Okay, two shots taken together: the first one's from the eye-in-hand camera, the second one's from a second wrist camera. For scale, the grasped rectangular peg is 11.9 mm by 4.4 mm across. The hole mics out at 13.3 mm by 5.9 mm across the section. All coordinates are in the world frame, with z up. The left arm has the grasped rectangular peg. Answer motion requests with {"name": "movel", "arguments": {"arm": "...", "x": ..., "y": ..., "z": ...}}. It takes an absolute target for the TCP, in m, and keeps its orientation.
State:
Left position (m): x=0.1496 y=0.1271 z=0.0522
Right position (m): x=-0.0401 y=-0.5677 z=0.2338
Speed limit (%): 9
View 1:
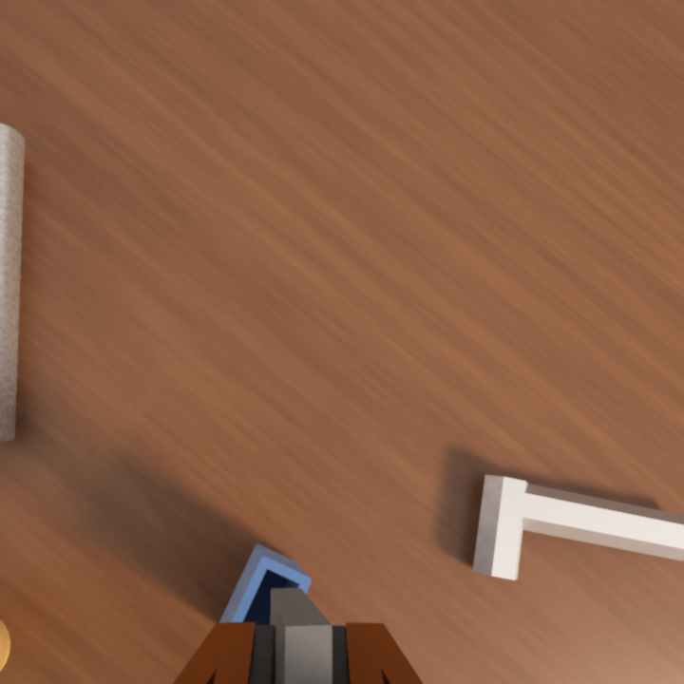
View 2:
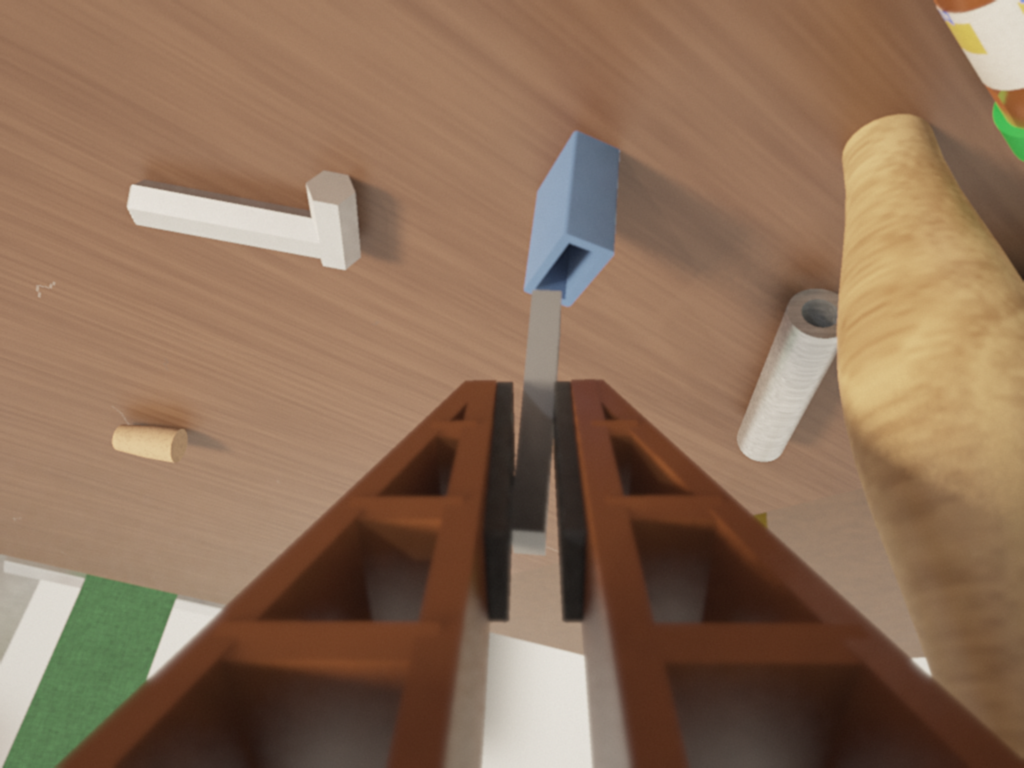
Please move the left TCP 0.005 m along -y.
{"name": "movel", "arguments": {"arm": "left", "x": 0.1496, "y": 0.1221, "z": 0.0522}}
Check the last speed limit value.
9%
